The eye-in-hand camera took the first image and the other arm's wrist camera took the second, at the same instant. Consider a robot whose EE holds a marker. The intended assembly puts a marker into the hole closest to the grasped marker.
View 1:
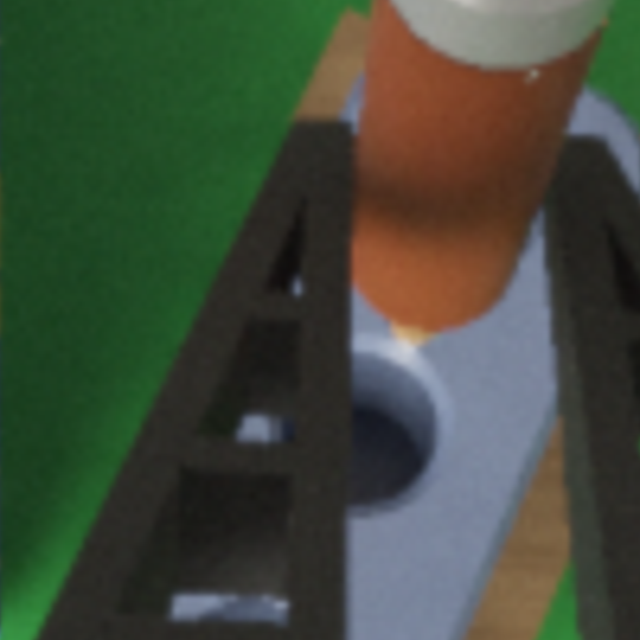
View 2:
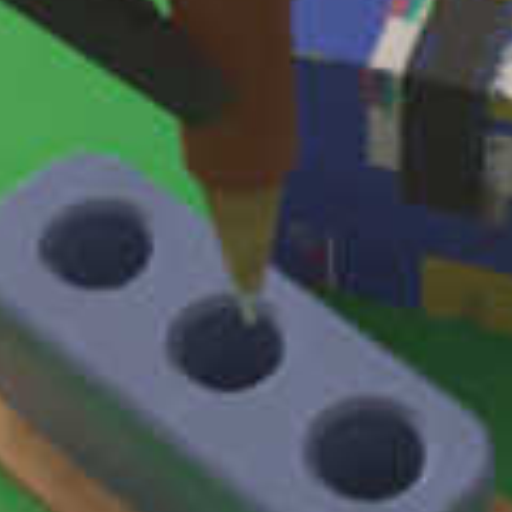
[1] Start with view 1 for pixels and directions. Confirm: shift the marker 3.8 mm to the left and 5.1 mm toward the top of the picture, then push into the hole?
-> Not yet. That move goes the wrong way. Move the marker 3.8 mm to the left and 5.1 mm toward the bottom of the picture. Then slide it straight in.
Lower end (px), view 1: (408, 343)
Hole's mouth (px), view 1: (360, 425)
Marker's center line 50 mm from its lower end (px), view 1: (448, 177)
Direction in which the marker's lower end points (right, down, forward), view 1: [-0.08, 0.31, 0.95]
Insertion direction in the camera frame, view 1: [-0.08, 0.31, 0.95]
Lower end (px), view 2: (250, 319)
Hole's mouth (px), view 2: (229, 342)
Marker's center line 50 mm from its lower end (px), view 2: (232, 41)
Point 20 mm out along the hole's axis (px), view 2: (222, 246)
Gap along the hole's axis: 11.6 mm
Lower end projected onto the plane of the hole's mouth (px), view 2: (254, 374)
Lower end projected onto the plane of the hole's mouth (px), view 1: (401, 372)
